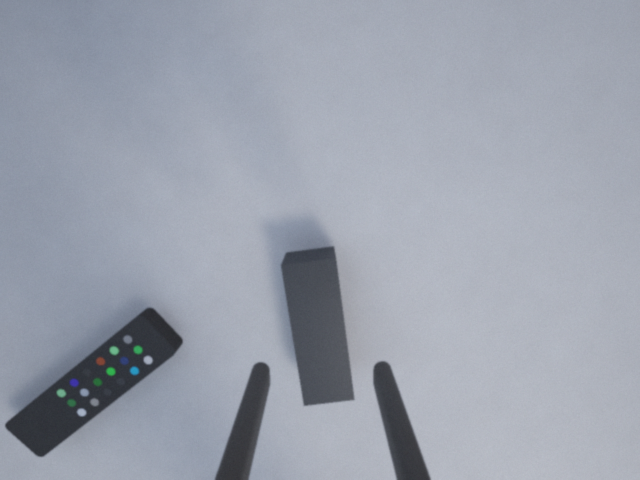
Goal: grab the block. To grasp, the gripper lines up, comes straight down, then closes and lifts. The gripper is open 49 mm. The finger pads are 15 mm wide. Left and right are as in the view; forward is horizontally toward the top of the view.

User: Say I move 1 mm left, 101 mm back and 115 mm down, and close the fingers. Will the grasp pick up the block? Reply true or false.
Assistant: false

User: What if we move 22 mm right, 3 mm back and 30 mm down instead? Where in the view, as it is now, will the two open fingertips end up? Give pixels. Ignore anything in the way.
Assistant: (316, 350) and (403, 349)

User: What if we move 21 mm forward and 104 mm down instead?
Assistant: (288, 270) and (353, 270)
